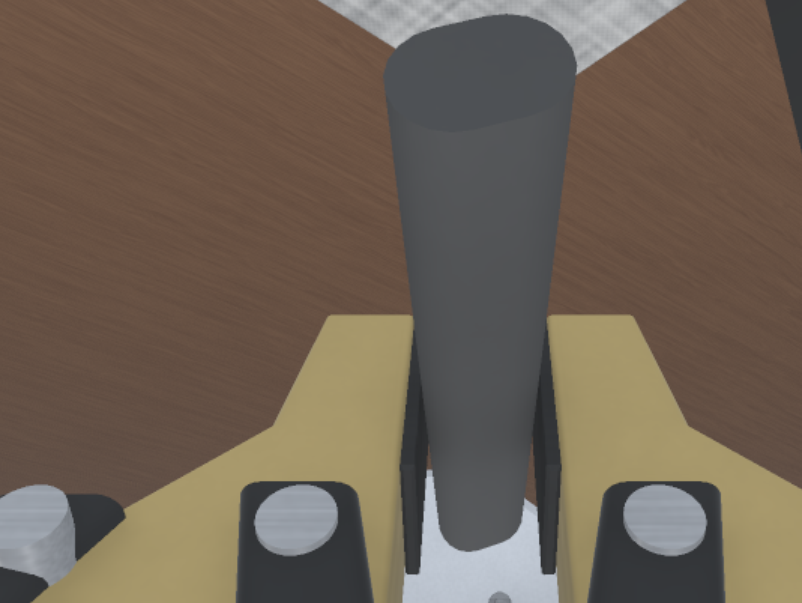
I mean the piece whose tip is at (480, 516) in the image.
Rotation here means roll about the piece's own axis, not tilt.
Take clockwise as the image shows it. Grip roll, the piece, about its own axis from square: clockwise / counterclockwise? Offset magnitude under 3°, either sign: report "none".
Counterclockwise
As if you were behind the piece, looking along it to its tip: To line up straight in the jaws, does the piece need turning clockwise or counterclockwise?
Clockwise
